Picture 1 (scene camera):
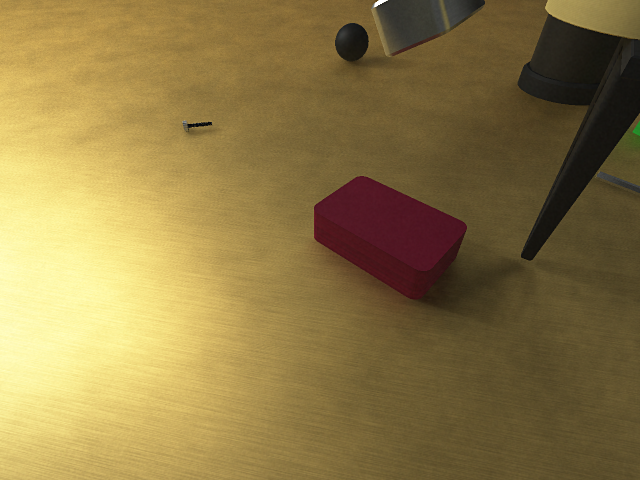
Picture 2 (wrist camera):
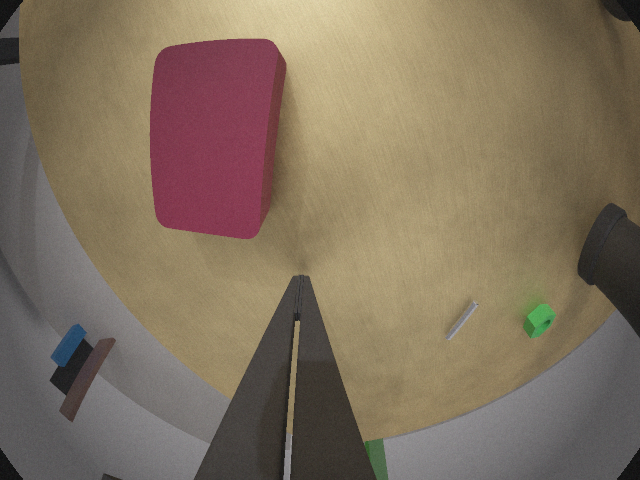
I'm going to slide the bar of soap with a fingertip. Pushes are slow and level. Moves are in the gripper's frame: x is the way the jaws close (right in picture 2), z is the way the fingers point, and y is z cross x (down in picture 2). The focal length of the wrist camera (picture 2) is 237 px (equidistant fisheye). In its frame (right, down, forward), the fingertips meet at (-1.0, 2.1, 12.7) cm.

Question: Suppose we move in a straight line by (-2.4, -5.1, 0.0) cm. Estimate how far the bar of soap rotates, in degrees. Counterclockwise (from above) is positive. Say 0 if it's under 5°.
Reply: 0

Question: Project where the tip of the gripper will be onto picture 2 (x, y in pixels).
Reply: (242, 188)
